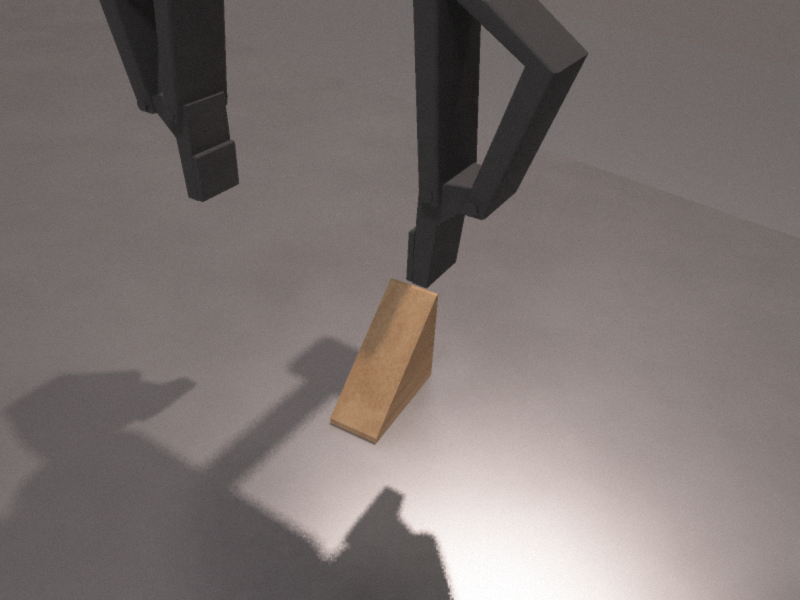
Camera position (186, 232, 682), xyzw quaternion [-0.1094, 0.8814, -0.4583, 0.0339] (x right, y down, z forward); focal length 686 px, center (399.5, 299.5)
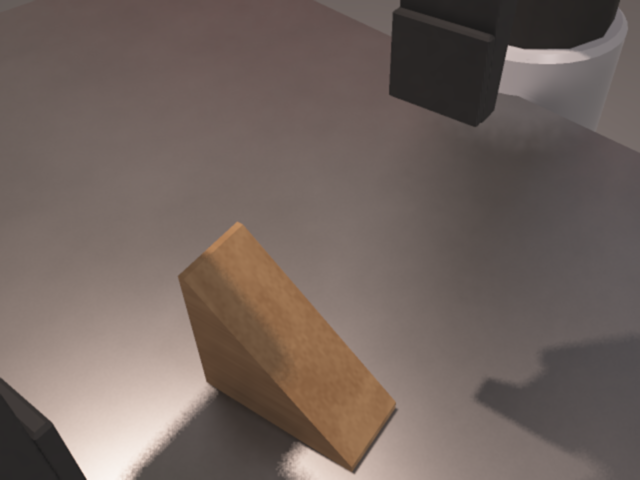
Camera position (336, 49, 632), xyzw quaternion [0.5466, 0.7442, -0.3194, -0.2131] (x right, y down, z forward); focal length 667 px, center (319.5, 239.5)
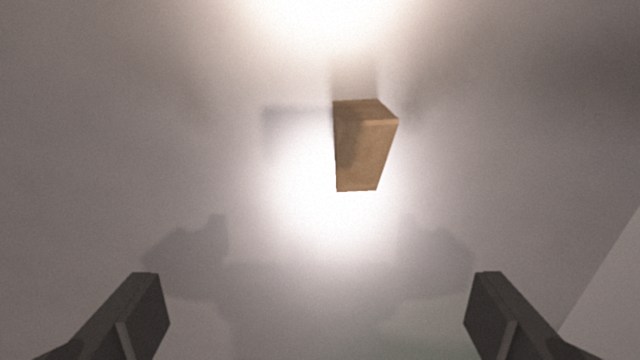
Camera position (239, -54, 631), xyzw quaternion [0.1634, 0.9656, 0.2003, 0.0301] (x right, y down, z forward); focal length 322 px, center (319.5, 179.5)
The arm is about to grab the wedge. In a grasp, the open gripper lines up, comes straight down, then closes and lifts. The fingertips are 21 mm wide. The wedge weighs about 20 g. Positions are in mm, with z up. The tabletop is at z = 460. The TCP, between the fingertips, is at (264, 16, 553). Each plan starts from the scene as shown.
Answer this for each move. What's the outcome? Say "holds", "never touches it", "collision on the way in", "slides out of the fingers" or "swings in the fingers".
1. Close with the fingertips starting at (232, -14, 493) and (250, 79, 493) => collision on the way in
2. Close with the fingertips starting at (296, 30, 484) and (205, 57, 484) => never touches it
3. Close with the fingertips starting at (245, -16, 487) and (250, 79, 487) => collision on the way in
